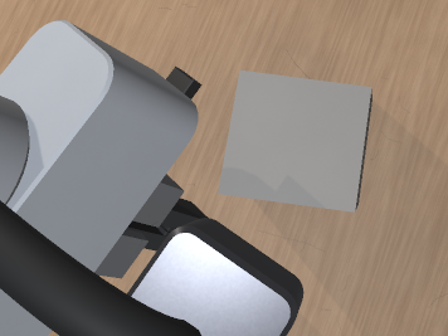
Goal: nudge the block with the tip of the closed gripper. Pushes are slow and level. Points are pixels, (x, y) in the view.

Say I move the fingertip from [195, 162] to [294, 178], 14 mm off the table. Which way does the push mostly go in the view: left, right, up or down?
right

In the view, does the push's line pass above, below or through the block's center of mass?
Below it

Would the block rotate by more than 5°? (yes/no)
yes
